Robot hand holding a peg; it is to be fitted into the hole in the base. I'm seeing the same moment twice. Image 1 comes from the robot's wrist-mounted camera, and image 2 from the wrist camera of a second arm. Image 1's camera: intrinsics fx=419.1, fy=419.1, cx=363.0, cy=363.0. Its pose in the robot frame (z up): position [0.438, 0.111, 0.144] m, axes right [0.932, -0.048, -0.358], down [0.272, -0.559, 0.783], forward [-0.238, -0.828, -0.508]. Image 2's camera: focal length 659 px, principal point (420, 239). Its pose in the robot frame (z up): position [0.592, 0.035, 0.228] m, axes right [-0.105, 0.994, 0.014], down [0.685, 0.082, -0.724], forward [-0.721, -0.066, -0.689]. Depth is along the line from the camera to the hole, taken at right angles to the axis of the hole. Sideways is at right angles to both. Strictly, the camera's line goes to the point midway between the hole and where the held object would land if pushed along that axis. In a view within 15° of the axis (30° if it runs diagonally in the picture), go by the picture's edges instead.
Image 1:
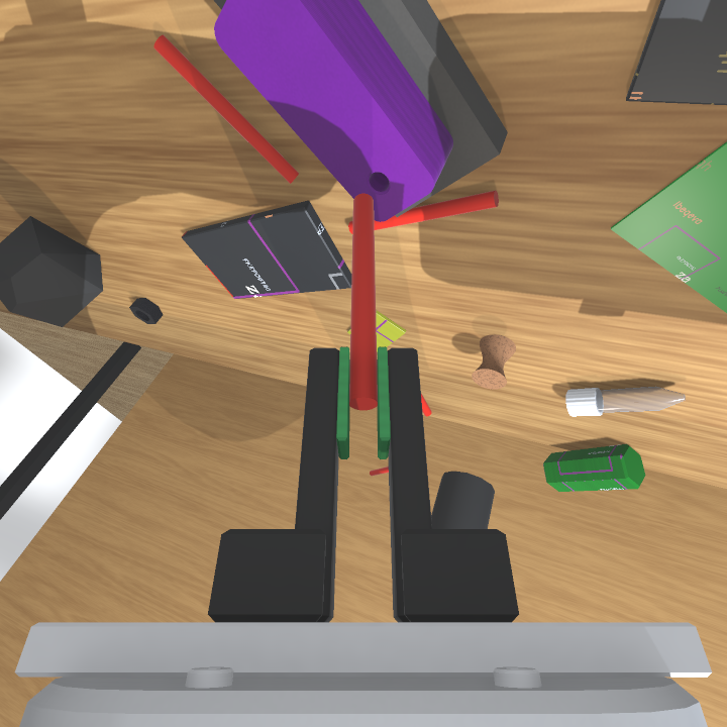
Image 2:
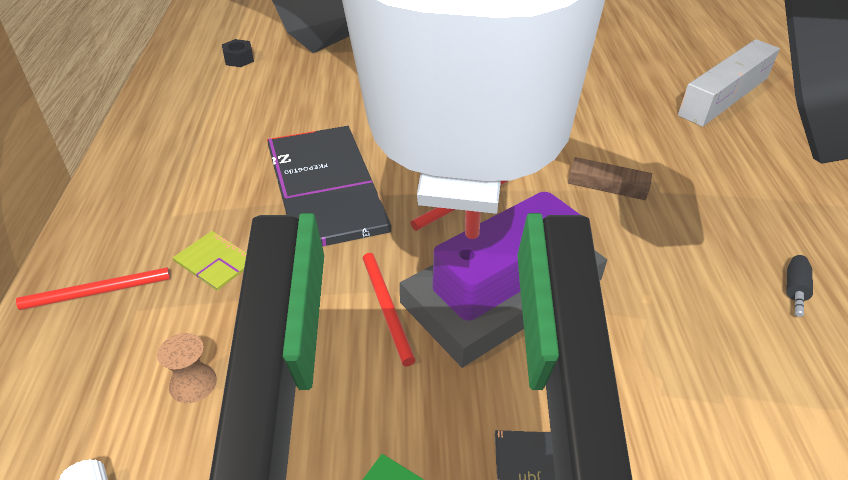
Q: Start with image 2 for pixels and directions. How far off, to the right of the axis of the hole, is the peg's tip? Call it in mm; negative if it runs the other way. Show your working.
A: Tip at (472, 232), hole at (467, 253)
Gap along the axis ≈ 11.8 mm
Pushed straight in, it lands at (470, 253)
Its miss has a component of 3.1 px right
Scale that way ≈ 2.42 px/mm
Offset = 3.1 / 2.42 = 1.3 mm
So: 1.3

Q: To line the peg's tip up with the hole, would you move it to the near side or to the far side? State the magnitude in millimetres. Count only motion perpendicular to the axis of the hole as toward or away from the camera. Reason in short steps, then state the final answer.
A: Image 2: tip at (472, 232), hole at (467, 253)
Image 1: tip at (363, 202), hole at (378, 183)
Let g be the gap along the axis, d the offset away from image 2's camera, and s the offset to the right in image 2
s ≈ 1.3 mm
In image 2 it looks 8.6 mm out along the axis: 0.71 g + 0.7 d = 8.6
In image 1 it looks -0.8 mm across the axis (right is positive): -0.88 d - 0.47 s = -0.8
Solving: g = 11.9 mm, d = 0.2 mm
So: Near side, 0.2 mm

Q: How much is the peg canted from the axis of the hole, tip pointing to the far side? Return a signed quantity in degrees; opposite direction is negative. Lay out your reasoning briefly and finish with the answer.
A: If it were straight, the peg would be seen about 47° from end-on
It's seen about 26° from end-on
Its back end leans 47 - 26 = 21° to the near side, so its tip points to the far side
So: 21
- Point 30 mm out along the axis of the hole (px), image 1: (339, 247)
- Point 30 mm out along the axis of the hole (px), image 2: (472, 197)
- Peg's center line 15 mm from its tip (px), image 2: (472, 215)
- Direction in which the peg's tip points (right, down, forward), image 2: [0.05, 0.43, 0.90]
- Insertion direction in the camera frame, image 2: [-0.01, 0.72, 0.69]
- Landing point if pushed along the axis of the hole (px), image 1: (377, 179)

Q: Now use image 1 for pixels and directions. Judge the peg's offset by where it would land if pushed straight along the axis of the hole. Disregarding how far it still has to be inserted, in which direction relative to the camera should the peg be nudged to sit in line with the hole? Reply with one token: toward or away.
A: away
